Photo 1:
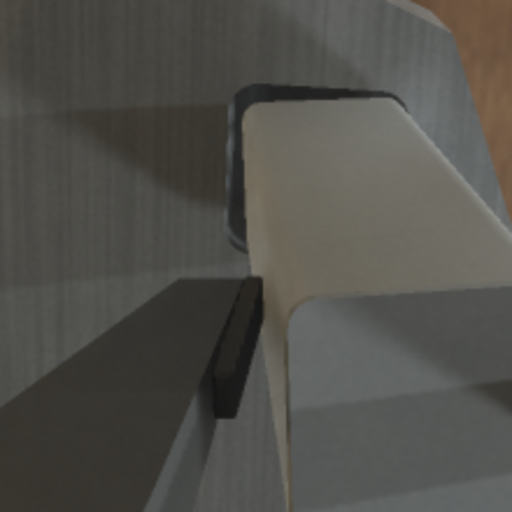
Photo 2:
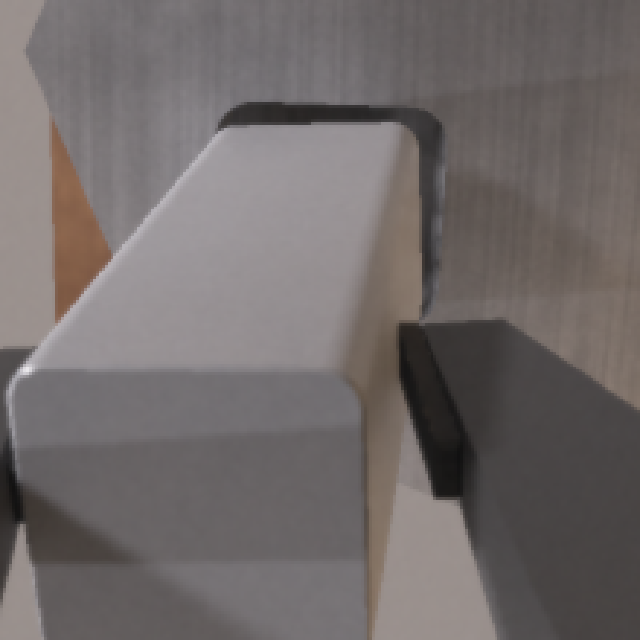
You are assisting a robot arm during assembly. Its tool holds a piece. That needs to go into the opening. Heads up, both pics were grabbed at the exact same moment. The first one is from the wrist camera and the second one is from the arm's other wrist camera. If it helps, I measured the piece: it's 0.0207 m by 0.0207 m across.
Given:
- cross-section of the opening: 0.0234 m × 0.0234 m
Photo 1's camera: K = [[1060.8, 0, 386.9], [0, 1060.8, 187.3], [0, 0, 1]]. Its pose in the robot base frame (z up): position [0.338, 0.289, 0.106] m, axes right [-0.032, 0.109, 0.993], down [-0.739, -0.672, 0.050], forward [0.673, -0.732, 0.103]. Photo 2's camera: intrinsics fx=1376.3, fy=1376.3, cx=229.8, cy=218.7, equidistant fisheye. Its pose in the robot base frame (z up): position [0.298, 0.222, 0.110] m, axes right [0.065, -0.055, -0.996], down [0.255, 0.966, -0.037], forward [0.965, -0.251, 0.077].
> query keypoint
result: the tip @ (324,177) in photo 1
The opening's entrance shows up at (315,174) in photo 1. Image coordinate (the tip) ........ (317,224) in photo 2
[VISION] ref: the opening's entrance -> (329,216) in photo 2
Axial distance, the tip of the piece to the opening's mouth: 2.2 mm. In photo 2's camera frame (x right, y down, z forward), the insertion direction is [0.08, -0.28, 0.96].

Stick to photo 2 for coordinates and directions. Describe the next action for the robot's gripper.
Tilt the piece's rear end 5° right, pivoting on its tip. Twist it 4° clockwise, as seen from its rear end. Shift the piece 1.1 mm right. Then guide it straight in.
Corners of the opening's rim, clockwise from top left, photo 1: (229,81), (411,92), (396,261), (223,253)
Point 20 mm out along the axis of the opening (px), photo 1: (319,222)
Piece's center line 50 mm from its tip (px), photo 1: (393,340)
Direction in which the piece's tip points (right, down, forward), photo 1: [-0.17, -0.29, 0.94]
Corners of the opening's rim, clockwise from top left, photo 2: (216,100), (449,108), (436,327), (214,318)
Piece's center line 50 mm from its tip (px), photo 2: (231,433)
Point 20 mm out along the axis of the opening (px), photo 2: (325,279)
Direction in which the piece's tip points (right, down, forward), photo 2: [0.18, -0.28, 0.94]
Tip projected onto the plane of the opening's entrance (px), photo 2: (318,218)
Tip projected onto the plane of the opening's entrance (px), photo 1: (324,173)
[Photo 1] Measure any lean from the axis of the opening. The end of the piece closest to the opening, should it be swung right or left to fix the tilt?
It should be swung right.
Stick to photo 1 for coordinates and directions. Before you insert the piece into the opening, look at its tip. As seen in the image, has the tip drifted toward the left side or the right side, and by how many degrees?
The left side, 5 degrees
